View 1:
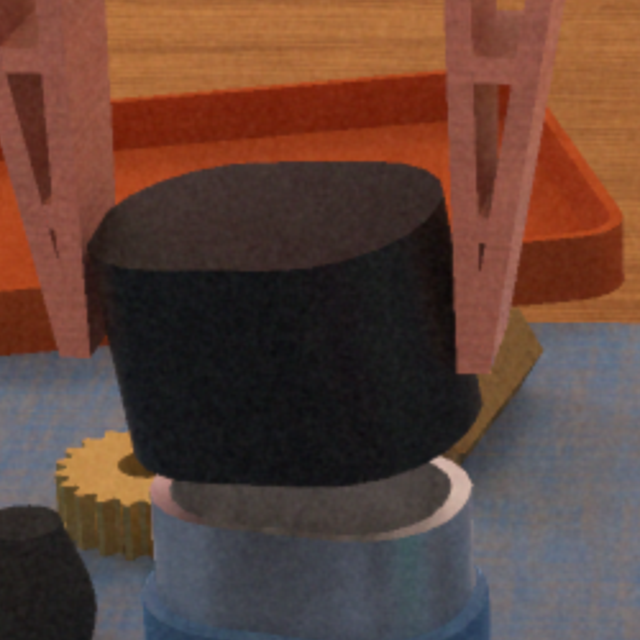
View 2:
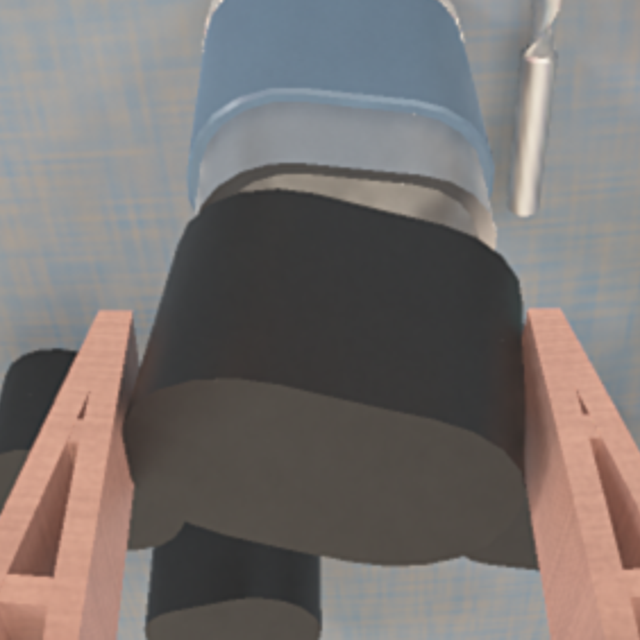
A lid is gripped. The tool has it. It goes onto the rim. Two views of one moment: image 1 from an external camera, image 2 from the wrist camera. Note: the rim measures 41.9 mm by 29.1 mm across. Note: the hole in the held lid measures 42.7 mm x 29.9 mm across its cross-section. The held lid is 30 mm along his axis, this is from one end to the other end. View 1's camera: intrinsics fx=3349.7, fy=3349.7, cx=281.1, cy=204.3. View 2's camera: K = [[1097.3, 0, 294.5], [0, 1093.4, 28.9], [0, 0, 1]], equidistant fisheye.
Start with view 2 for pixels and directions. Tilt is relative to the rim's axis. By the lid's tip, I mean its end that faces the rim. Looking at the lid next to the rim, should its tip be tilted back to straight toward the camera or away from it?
Its tip should be tilted back away from the camera.

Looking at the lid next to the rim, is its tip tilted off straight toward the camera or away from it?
Its tip is tilted off toward the camera.

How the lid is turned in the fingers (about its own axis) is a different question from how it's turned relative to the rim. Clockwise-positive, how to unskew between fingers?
-12°

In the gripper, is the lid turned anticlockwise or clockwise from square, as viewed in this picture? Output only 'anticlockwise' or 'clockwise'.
clockwise

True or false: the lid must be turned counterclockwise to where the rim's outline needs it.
True

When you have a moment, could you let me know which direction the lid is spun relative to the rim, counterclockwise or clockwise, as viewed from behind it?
Clockwise

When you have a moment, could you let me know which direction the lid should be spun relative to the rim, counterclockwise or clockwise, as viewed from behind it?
Counterclockwise

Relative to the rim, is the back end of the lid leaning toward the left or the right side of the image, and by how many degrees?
Toward the left side, 8 degrees

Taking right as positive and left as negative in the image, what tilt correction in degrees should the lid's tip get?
-8°
